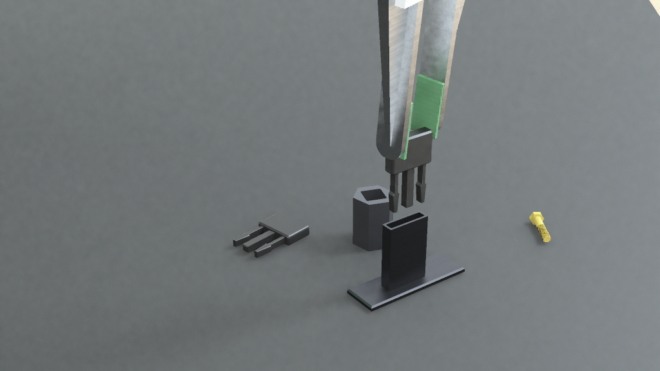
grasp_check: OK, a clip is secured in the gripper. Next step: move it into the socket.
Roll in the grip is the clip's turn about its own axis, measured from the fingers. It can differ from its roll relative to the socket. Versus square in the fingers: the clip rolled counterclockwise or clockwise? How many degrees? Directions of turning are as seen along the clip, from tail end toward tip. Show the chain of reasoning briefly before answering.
Across its tip, its midline runs from (391, 211) to (421, 200)
Square in the fingers, that would run from (395, 213) to (417, 198)
So it's rolled about 17° clockwise
Final answer: clockwise, 17°

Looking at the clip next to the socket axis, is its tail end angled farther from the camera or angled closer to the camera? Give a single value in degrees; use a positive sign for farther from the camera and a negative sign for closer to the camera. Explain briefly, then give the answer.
If it were straight, the clip would be seen about 61° from end-on
It's seen about 61° from end-on
Its tail end leans 61 - 61 = 0°
Final answer: 0

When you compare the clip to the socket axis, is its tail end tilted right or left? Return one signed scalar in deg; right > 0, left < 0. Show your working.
Tip at (406, 205)
30 mm back along its center line: (408, 156)
If it were straight, that would be at (408, 156)
The difference has a component of 0.0 px left
At about 1.87 px/mm, that's 0.0 / 1.87 = 0.0 mm
Its tail end leans asin(0.0 / 30) = 0° that way
Final answer: 0

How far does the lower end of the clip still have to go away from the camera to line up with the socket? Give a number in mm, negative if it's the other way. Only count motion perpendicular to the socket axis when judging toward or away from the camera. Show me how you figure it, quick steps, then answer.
Tip at (406, 205), socket at (405, 220)
Gap along the axis ≈ 12.3 mm
Pushed straight in, it lands at (406, 225)
Its miss has a component of 5.3 px closer to the camera
Scale that way ≈ 0.89 px/mm
Offset = 5.3 / 0.89 = 6.0 mm
Final answer: 6.0
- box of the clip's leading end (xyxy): [389, 198, 424, 213]
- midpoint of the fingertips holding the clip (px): (408, 144)
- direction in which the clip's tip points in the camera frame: [0.00, 0.89, 0.46]
